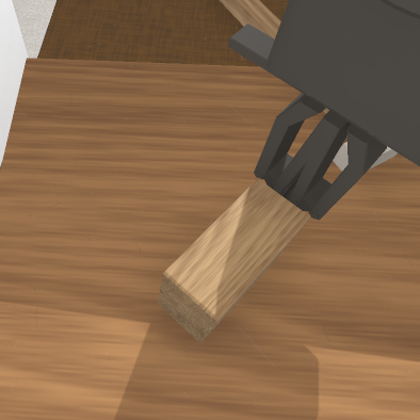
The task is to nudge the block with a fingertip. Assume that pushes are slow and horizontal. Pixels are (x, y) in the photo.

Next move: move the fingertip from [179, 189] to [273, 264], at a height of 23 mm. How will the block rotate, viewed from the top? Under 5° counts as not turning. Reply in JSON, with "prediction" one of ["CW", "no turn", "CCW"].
{"prediction": "CW"}
